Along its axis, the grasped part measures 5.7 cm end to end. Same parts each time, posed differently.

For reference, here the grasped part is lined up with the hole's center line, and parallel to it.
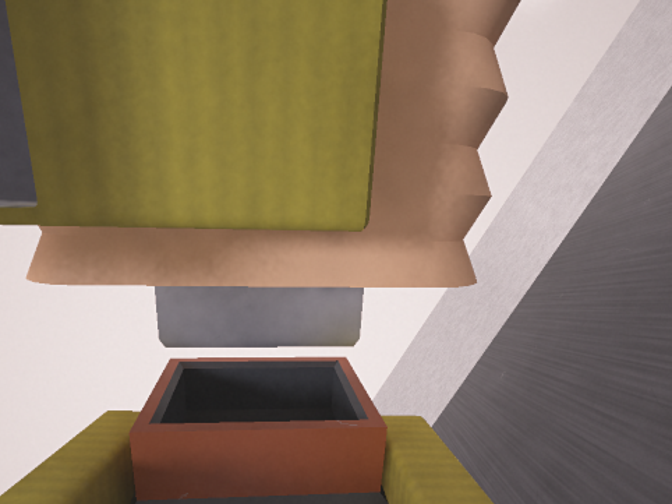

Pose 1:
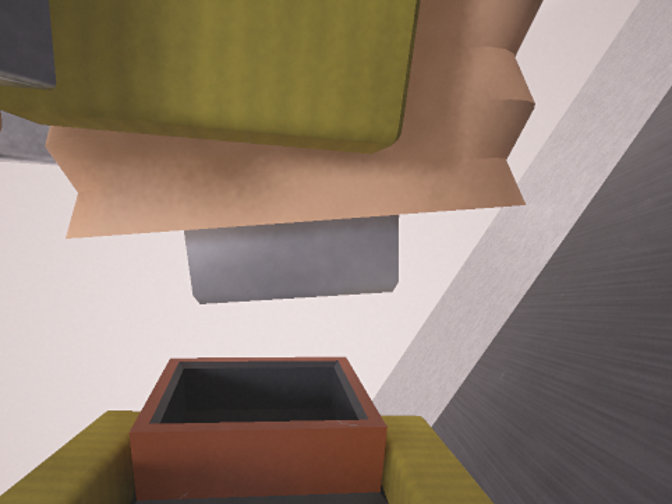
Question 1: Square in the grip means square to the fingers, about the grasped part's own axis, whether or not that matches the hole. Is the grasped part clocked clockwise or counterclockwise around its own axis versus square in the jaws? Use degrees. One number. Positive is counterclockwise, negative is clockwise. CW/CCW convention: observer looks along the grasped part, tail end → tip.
-6
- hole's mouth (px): (260, 386)

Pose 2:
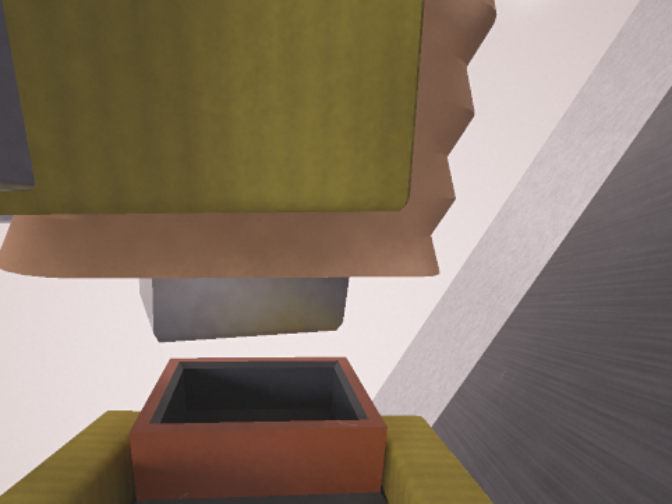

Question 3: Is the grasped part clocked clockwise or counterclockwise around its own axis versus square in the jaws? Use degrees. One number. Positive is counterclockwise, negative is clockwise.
+10
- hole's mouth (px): (260, 386)

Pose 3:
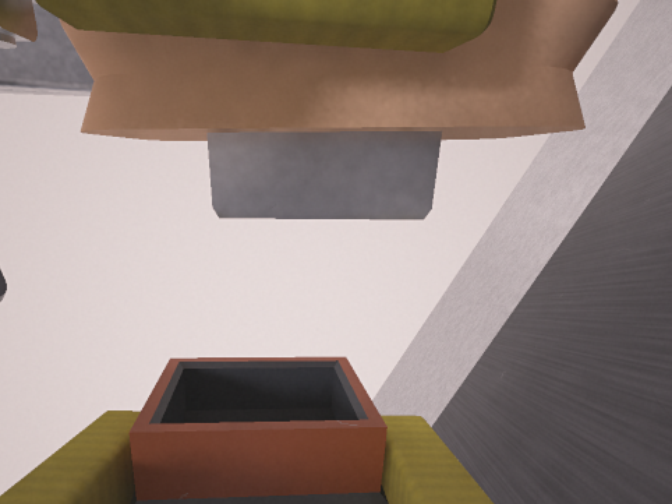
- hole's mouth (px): (260, 386)

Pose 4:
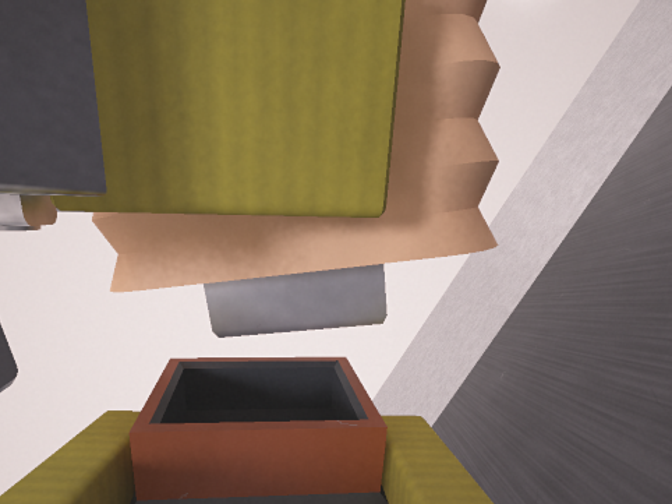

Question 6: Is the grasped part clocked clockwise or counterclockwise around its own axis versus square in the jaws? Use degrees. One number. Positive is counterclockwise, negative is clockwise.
-13
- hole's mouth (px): (260, 386)

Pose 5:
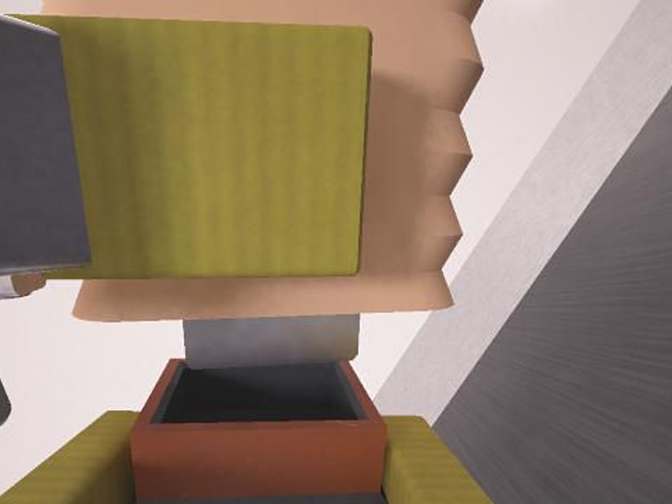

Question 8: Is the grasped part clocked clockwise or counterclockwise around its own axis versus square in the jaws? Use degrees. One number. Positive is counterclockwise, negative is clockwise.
+4
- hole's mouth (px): (260, 386)

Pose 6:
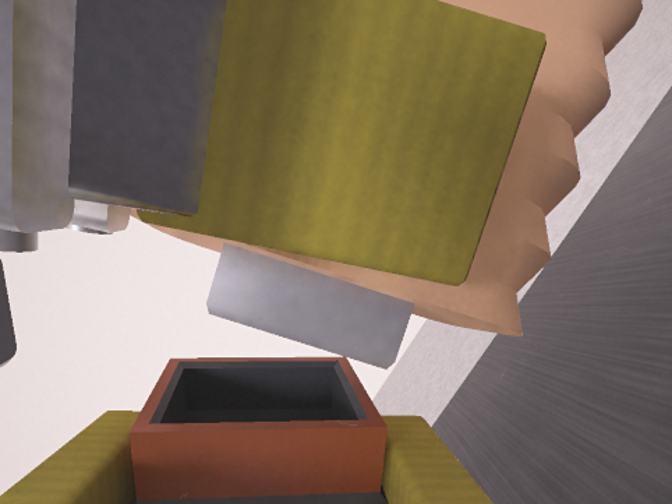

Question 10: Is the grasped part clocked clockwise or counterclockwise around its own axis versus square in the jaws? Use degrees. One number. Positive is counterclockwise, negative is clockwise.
-8
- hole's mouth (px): (260, 386)

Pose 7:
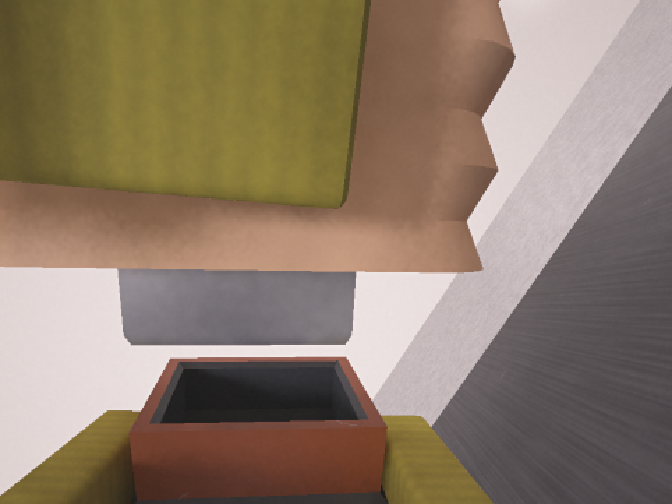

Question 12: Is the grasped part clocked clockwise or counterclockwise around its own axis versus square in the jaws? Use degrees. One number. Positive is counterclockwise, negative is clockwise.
0
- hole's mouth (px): (260, 386)
